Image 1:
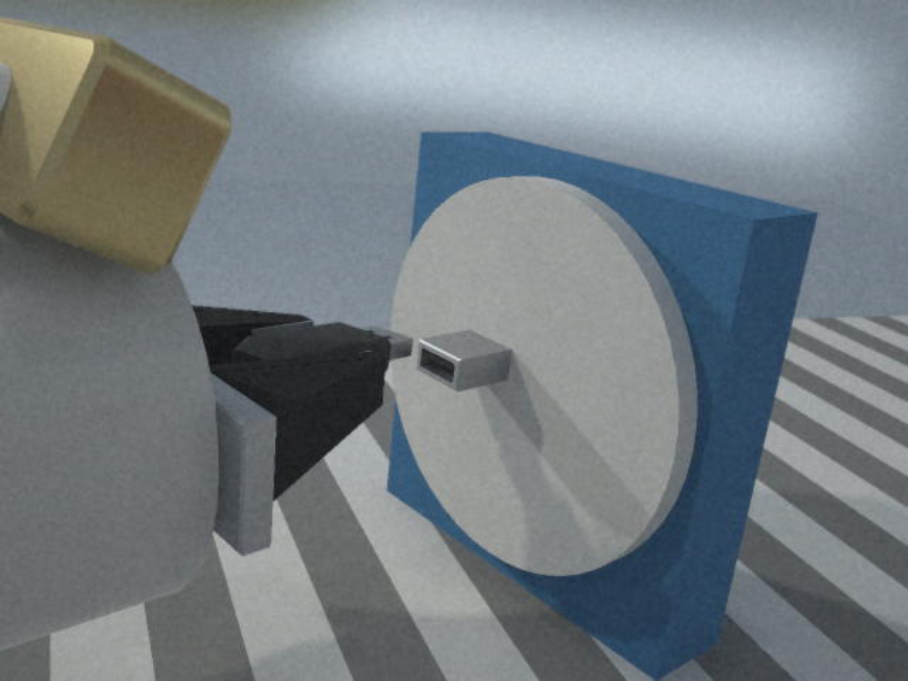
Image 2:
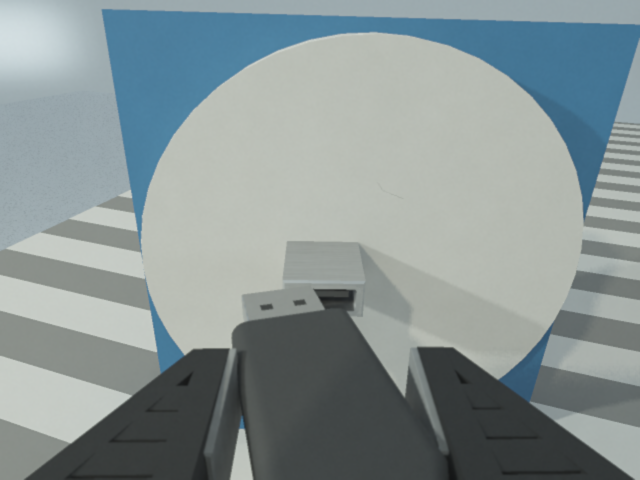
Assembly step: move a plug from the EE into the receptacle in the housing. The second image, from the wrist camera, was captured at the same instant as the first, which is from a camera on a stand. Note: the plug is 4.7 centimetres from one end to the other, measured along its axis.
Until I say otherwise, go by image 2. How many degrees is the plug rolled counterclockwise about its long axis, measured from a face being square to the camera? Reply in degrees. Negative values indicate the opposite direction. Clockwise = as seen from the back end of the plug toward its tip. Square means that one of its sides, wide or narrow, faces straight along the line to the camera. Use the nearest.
-17
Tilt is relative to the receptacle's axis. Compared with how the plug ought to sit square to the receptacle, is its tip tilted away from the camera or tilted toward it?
Away from the camera
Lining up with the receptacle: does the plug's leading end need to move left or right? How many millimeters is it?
Right, 8 mm
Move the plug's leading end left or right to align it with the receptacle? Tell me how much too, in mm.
Right, 8 mm
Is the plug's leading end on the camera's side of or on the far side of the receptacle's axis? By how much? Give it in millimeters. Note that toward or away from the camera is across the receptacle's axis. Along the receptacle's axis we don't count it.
Camera's side, 4 mm
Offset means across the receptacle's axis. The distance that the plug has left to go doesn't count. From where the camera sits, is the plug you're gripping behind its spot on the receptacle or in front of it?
In front
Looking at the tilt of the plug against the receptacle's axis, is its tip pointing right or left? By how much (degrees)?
Left, 14 degrees
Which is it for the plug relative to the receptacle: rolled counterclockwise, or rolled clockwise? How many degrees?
Counterclockwise, 1 degree
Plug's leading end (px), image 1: (392, 340)
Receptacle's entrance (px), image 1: (437, 365)
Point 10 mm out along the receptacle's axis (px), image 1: (404, 372)
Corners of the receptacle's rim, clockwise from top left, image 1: (421, 347), (455, 364), (453, 383), (419, 366)
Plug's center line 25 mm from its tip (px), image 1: (323, 354)
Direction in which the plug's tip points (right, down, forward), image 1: [0.55, -0.11, 0.83]
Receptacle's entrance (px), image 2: (323, 299)
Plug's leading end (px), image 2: (277, 301)
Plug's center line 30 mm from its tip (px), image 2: (326, 424)
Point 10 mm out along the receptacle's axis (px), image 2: (324, 332)
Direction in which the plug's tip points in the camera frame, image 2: [-0.27, -0.34, 0.90]
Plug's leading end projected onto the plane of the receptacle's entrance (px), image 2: (280, 277)
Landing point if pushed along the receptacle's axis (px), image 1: (417, 336)
